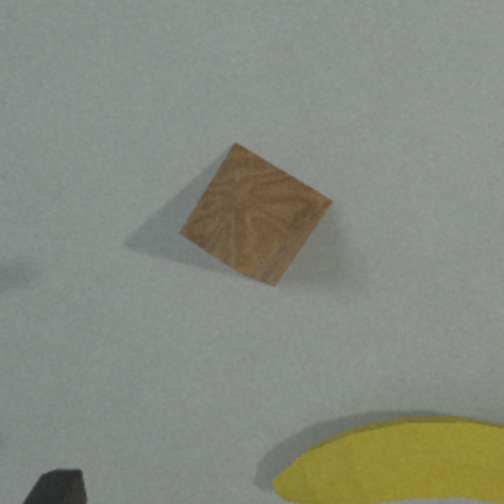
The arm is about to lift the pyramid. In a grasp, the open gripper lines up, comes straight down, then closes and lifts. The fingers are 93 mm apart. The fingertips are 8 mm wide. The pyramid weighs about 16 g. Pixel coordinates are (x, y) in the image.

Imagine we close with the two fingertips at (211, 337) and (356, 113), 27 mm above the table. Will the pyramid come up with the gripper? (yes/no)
yes
